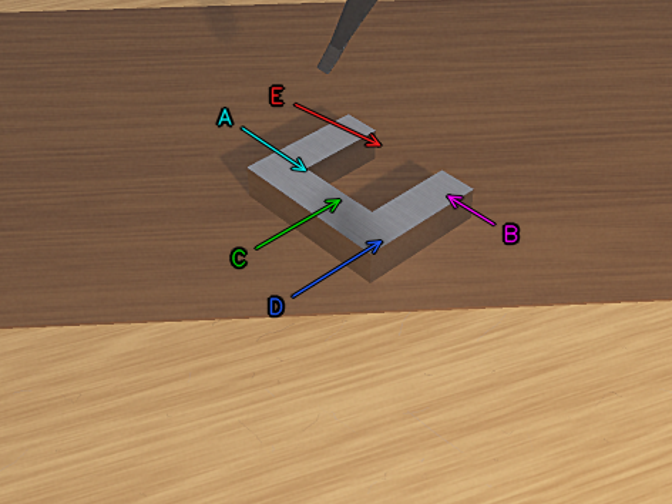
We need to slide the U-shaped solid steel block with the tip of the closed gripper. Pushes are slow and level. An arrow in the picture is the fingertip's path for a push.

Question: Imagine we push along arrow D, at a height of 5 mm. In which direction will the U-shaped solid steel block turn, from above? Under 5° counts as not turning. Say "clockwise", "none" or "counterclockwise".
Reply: counterclockwise
